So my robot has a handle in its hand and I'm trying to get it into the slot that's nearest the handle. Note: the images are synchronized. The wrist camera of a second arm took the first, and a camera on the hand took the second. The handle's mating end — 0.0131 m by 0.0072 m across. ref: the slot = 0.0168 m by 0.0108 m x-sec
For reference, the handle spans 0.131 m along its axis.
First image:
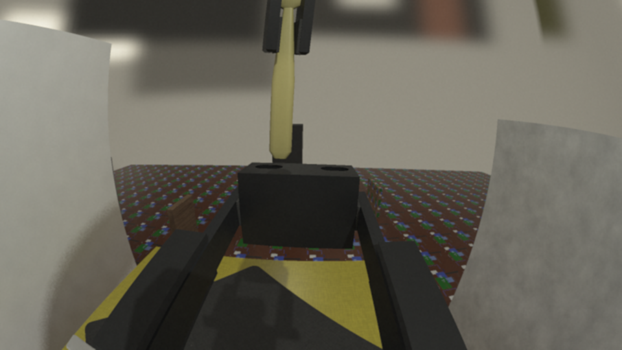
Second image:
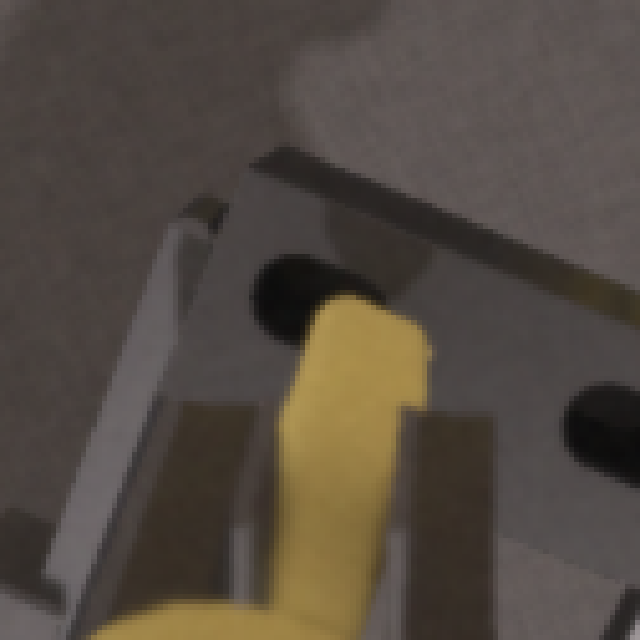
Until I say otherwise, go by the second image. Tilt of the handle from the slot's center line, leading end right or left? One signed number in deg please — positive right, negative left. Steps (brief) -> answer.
Leading end at (372, 331)
50 mm back along its center line: (347, 462)
If it were straight, that would be at (340, 424)
The difference has a component of 5.7 px right
At about 11.64 px/mm, that's 5.7 / 11.64 = 0.5 mm
Its back end leans asin(0.5 / 50) = 1° that way, so its leading end points left
Answer: -1

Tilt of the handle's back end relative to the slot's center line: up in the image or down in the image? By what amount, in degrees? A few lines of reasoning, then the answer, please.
Leading end at (372, 331)
50 mm back along its center line: (347, 462)
If it were straight, that would be at (340, 424)
The difference has a component of 38.3 px down in the image
At about 11.38 px/mm, that's 38.3 / 11.38 = 3.4 mm
Its back end leans asin(3.4 / 50) = 4° that way, so its leading end points up in the image
Answer: 4 degrees down

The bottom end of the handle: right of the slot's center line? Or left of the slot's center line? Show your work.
Leading end at (372, 331), slot at (320, 309)
Gap along the axis ≈ 5.4 mm
Pushed straight in, it lands at (375, 324)
Its miss has a component of 55.2 px right
Scale that way ≈ 8.63 px/mm
Offset = 55.2 / 8.63 = 6.4 mm
Answer: right

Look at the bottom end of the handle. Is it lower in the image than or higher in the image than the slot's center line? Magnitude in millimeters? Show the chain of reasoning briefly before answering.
Leading end at (372, 331), slot at (320, 309)
Gap along the axis ≈ 5.4 mm
Pushed straight in, it lands at (375, 324)
Its miss has a component of 14.6 px down in the image
Scale that way ≈ 8.55 px/mm
Offset = 14.6 / 8.55 = 1.7 mm
Answer: 1.7 mm lower

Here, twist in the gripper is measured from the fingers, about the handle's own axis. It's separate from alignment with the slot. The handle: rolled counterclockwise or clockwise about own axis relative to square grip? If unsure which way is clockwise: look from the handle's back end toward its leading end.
clockwise

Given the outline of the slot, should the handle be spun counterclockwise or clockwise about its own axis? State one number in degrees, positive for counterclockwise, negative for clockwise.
2
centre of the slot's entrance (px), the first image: (268, 166)
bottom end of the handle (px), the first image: (280, 157)
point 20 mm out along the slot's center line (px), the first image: (268, 133)
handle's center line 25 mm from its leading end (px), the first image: (281, 115)
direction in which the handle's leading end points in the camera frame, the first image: [-0.06, 0.95, 0.30]
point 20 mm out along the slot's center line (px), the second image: (304, 337)
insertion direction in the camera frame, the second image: [0.01, -0.14, 0.99]
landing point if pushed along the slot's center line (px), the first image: (280, 166)
